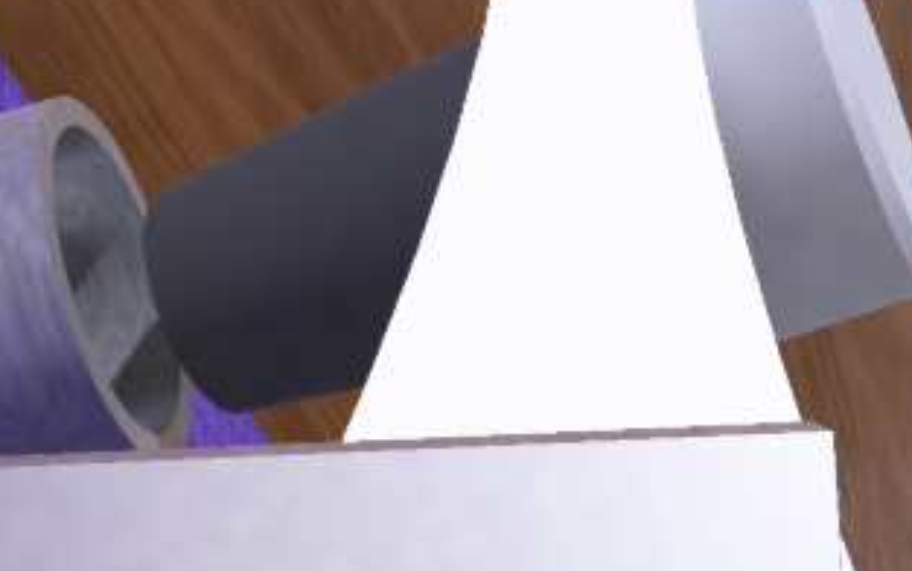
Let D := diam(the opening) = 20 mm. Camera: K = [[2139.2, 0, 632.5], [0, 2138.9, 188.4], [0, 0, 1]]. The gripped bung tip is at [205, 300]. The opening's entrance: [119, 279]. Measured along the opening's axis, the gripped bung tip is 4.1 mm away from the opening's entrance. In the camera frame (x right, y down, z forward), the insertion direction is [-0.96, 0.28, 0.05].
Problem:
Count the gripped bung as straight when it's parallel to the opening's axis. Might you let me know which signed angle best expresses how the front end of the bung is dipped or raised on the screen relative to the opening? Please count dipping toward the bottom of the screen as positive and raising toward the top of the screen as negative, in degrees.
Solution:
+3°
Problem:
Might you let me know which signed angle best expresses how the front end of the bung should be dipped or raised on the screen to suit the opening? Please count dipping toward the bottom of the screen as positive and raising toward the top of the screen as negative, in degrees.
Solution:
-3°
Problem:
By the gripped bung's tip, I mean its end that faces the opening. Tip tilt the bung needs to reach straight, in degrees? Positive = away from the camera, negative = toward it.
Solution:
-9°
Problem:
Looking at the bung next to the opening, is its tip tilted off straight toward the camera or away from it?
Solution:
Its tip is tilted off away from the camera.
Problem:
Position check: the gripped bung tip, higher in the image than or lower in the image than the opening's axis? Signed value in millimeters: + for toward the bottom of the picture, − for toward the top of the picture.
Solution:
2.8
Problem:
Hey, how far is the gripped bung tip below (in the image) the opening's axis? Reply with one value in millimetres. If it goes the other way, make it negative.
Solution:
2.8
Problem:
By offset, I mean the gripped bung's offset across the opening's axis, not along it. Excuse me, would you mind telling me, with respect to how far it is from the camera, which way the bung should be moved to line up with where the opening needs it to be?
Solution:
Nearer the camera
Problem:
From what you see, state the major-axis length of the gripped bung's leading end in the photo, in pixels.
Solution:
237 px
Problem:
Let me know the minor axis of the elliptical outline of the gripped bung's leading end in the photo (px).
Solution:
95 px
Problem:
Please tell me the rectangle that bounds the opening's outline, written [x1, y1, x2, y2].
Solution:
[52, 125, 180, 433]
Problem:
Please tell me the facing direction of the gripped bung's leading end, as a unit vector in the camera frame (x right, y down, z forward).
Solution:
[-0.93, 0.32, 0.20]
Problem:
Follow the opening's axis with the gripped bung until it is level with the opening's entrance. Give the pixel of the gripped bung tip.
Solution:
[143, 318]
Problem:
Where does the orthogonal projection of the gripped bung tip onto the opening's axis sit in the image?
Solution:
[182, 260]
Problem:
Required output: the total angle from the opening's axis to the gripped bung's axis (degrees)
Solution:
9°
